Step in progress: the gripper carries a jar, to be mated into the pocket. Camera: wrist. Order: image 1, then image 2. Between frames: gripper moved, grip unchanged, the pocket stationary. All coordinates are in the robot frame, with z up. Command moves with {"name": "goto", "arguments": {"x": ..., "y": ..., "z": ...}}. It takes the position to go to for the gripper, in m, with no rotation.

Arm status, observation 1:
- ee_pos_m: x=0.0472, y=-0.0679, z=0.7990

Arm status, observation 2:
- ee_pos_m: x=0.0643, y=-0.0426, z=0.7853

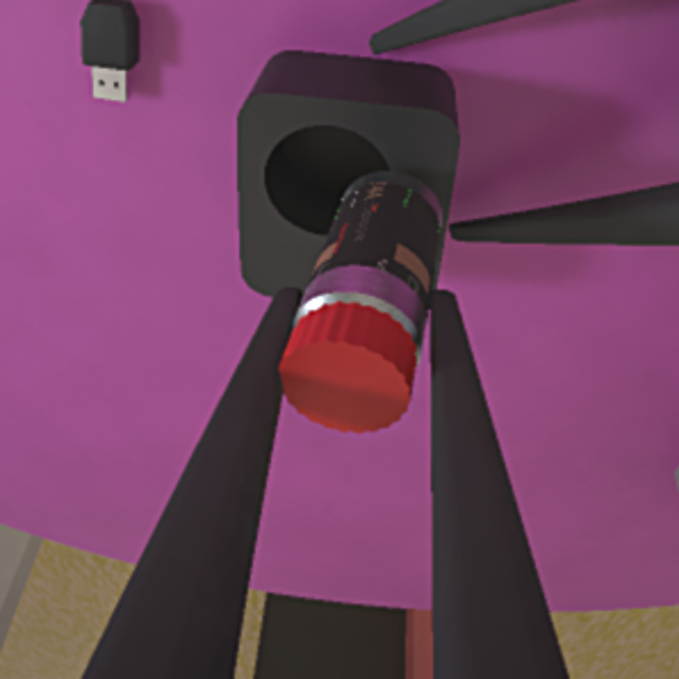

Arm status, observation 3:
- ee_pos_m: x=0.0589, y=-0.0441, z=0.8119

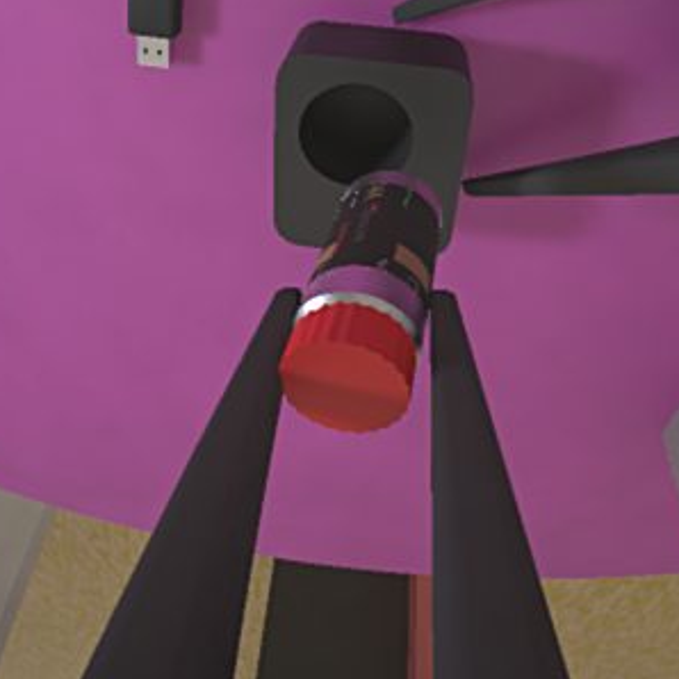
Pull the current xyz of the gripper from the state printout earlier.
x=0.0589, y=-0.0441, z=0.8119
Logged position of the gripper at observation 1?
x=0.0472, y=-0.0679, z=0.7990
